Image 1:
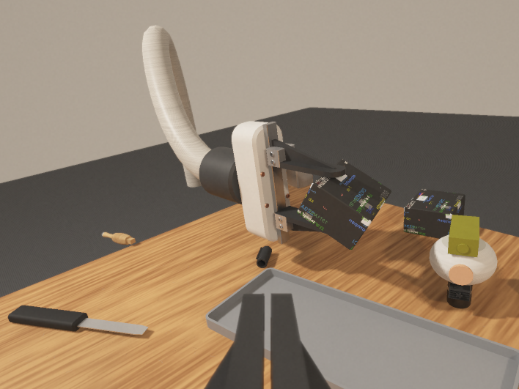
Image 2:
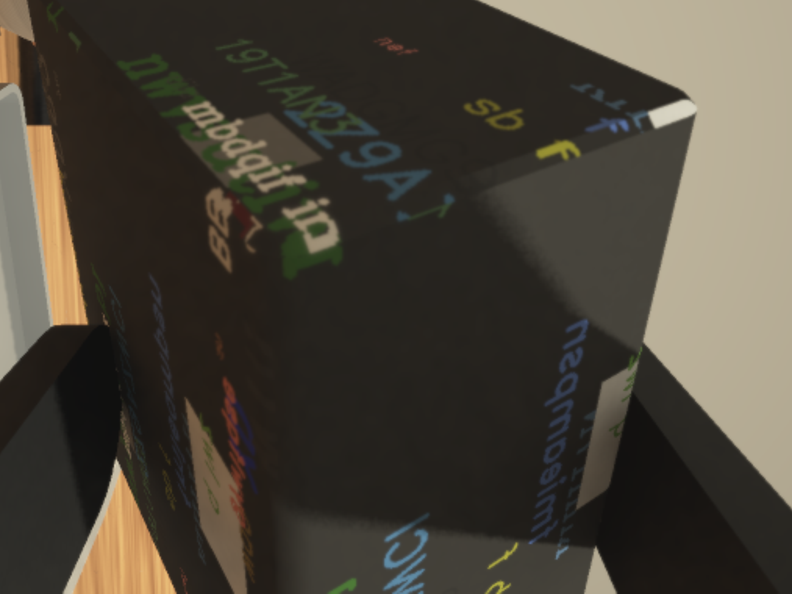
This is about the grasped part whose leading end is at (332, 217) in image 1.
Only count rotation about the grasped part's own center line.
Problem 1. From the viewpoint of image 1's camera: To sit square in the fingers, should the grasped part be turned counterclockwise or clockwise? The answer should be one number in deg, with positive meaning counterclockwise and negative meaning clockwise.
31.4

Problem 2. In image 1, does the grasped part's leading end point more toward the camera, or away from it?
toward
